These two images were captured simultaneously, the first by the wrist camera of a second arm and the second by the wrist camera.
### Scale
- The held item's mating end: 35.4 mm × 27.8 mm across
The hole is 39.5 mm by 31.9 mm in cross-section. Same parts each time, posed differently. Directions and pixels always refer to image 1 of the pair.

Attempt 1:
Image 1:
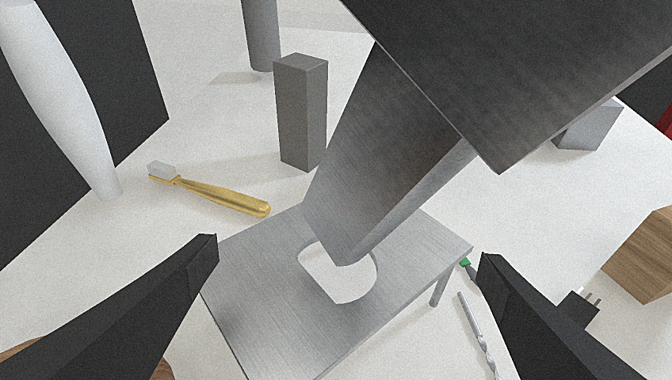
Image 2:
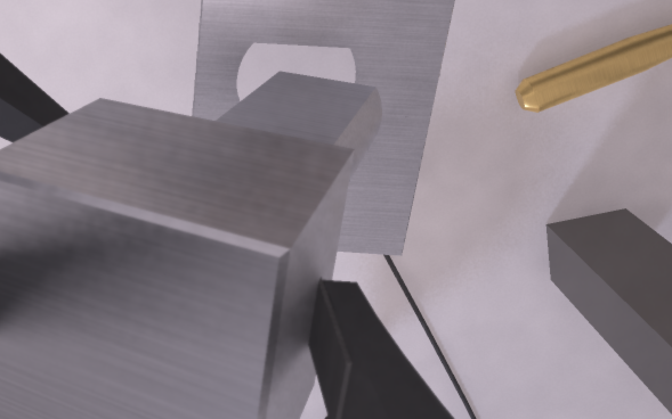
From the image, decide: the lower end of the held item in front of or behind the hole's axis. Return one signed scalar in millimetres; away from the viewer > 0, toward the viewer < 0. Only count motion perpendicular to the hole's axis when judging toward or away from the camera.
6

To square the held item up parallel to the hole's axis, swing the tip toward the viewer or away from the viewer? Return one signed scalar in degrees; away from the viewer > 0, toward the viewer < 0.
-18

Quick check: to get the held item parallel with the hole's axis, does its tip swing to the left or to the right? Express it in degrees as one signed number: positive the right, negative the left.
16

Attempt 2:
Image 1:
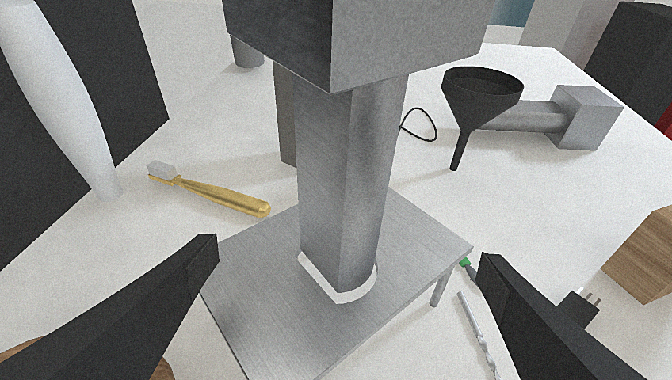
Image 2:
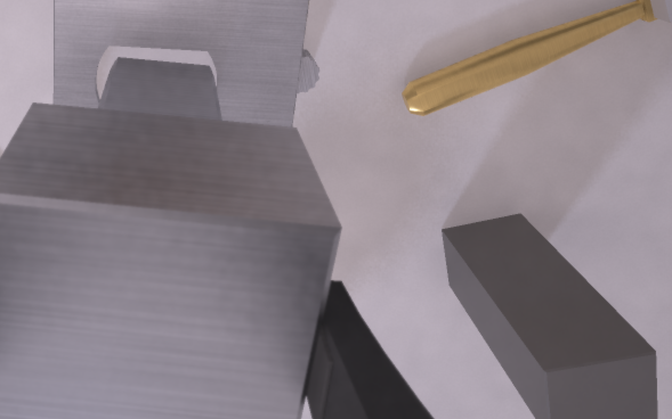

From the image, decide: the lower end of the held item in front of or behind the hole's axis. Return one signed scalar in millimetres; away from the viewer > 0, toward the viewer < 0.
2

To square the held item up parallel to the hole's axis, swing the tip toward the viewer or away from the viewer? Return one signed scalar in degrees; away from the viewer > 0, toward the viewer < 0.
0

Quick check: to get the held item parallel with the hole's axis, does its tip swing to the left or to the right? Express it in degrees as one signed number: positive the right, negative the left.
0

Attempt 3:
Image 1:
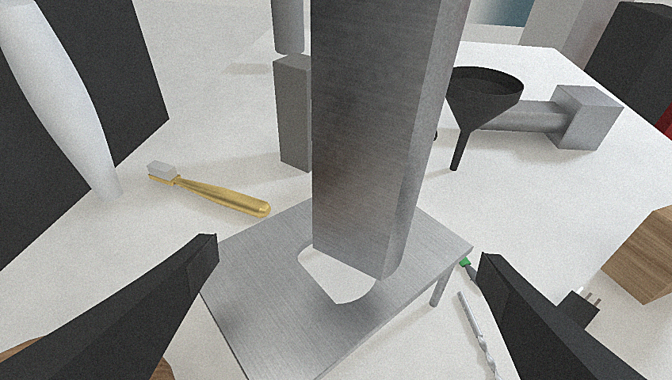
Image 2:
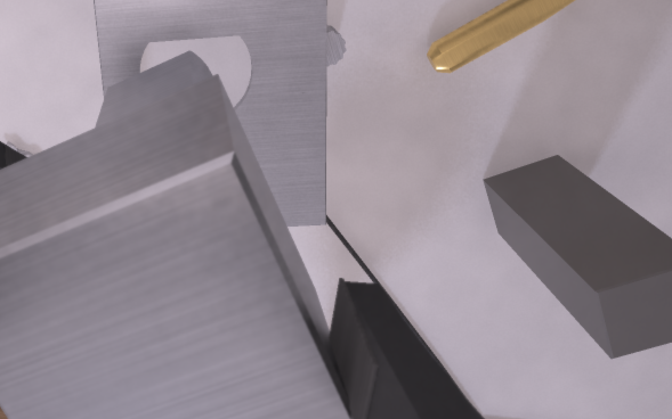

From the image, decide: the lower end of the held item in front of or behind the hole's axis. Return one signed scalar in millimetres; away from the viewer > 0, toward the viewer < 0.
-8

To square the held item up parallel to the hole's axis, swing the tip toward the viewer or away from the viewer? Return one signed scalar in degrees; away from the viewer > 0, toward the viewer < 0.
0

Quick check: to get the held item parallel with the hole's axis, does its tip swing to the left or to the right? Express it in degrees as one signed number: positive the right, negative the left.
0

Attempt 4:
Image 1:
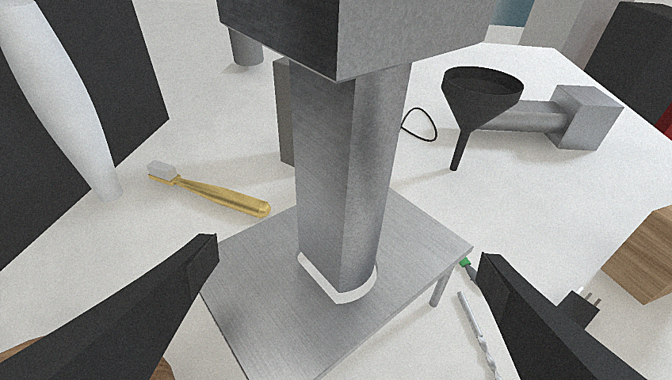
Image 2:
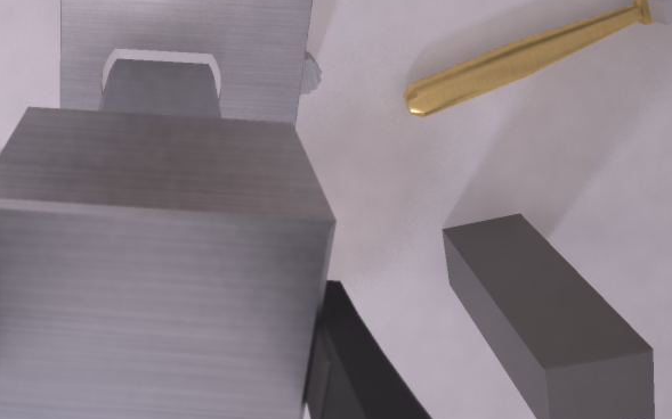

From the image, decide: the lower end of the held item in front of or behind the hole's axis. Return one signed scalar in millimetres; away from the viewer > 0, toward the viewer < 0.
0

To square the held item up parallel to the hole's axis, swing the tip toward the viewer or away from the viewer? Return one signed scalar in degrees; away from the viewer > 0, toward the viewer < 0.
0

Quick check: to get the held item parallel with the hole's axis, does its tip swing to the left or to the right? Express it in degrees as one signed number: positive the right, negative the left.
0

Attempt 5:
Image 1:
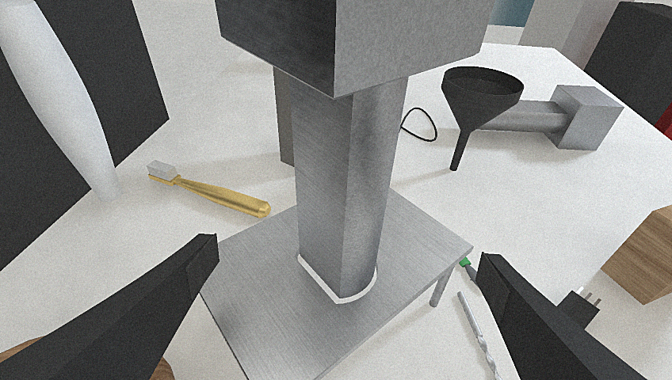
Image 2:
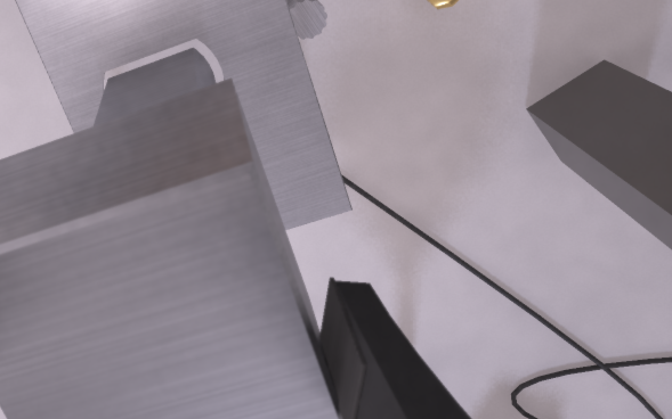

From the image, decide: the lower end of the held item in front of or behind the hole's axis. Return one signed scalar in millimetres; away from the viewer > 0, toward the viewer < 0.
-1

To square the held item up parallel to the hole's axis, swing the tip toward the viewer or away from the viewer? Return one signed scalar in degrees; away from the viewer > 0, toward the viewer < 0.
0

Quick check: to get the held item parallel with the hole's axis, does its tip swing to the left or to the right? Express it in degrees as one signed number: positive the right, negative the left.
0
